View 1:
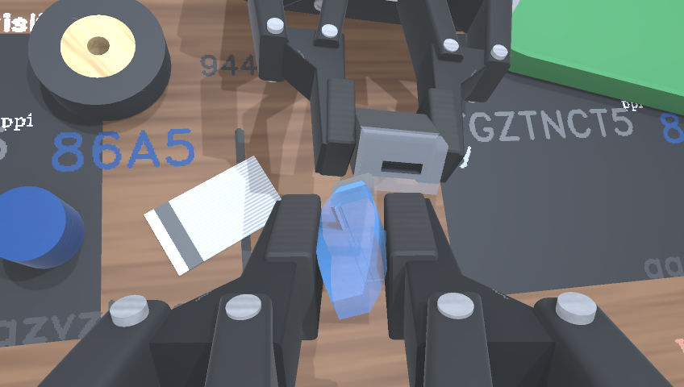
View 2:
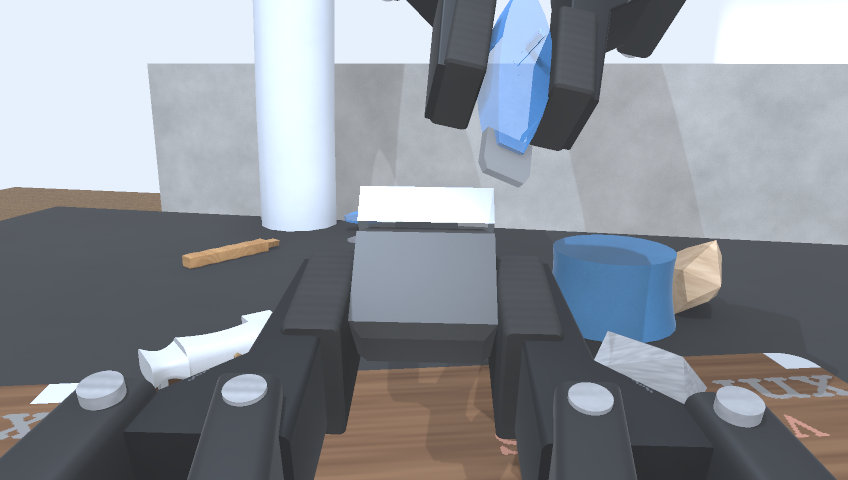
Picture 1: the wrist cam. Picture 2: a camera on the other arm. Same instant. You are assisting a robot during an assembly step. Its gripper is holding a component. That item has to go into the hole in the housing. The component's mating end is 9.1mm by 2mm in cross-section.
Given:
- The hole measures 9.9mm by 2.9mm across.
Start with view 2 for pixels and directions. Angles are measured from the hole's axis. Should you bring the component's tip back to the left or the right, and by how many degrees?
The right, 7°
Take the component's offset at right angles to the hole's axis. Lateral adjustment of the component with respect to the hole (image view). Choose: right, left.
Left
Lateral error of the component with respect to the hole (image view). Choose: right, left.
Right
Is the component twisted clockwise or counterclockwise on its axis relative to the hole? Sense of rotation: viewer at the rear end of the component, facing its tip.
counterclockwise
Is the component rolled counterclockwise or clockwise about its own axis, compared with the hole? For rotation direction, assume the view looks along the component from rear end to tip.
counterclockwise
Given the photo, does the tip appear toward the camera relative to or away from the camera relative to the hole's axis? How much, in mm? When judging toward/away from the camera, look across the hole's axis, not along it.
away, 1 mm
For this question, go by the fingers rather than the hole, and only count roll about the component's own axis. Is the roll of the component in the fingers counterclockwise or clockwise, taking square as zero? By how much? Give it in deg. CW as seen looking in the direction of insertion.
counterclockwise, 17°
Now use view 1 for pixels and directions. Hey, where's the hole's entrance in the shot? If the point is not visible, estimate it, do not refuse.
[401, 167]
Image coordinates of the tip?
[353, 180]
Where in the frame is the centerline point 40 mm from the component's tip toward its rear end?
[351, 291]
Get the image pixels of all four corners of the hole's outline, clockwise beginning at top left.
[382, 160], [423, 164], [420, 174], [380, 171]
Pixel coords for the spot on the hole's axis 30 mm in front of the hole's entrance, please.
[433, 235]
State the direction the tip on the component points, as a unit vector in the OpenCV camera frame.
[0.03, -0.46, 0.89]
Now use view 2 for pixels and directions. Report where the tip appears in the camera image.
[503, 178]
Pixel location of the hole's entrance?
[427, 209]
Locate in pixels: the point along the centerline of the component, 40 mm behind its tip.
[522, 14]
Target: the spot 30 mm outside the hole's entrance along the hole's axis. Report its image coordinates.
[431, 72]
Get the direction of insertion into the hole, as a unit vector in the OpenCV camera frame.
[-0.03, 0.87, -0.49]
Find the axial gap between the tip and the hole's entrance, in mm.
7 mm
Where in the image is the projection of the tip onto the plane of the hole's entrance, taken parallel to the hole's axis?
[504, 214]
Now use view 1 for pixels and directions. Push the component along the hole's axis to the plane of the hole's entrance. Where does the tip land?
[350, 166]
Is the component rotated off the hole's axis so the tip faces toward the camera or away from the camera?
away
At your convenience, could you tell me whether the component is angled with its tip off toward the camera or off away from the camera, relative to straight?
Away
